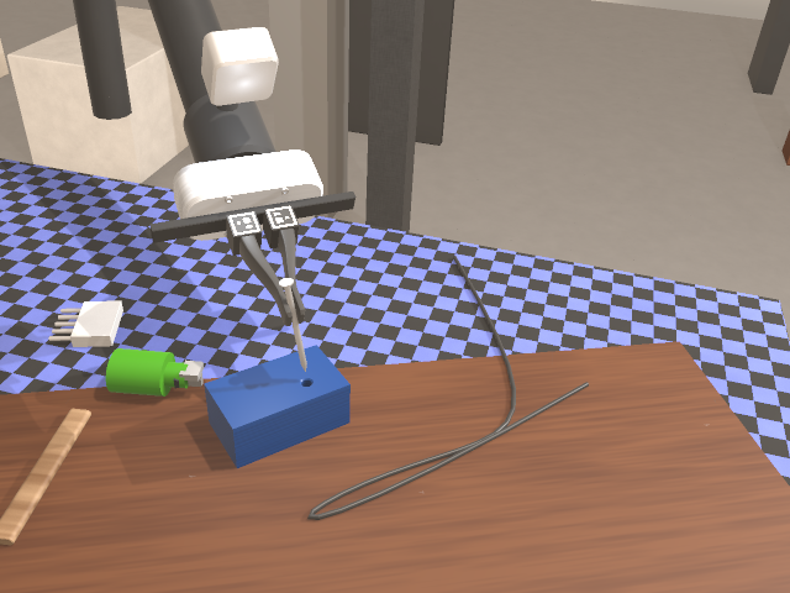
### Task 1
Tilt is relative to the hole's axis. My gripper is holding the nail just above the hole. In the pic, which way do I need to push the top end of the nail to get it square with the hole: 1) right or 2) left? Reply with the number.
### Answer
1

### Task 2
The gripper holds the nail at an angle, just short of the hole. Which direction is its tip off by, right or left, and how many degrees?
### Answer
Right, 8 degrees

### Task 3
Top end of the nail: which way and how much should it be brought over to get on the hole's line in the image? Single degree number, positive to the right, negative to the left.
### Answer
8°
